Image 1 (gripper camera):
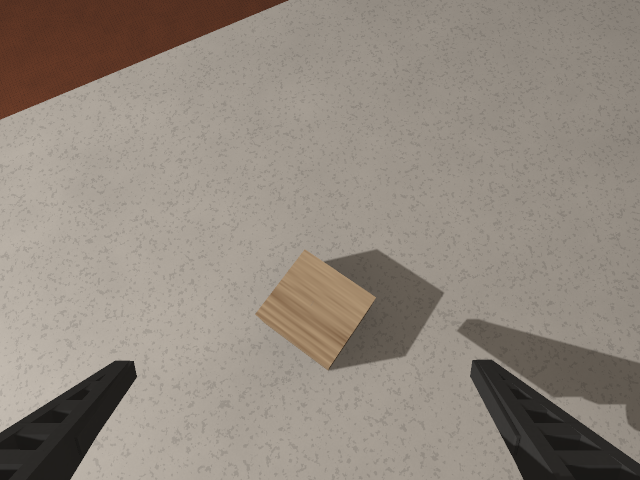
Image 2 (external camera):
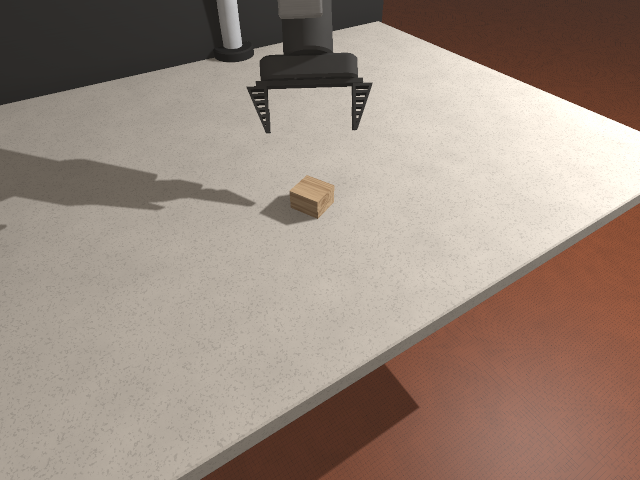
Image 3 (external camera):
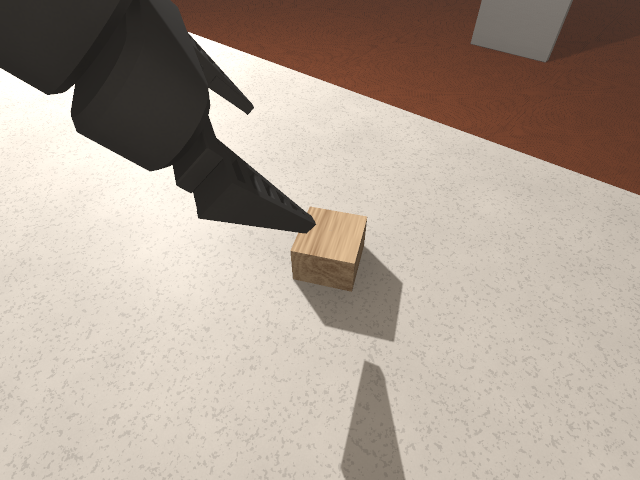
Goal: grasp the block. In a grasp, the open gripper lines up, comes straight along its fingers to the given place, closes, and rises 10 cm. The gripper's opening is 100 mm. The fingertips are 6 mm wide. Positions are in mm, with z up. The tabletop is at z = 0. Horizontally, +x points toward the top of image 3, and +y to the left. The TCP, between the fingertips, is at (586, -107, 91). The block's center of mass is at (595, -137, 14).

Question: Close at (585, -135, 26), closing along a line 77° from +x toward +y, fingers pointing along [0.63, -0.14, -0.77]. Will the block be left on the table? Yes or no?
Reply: No
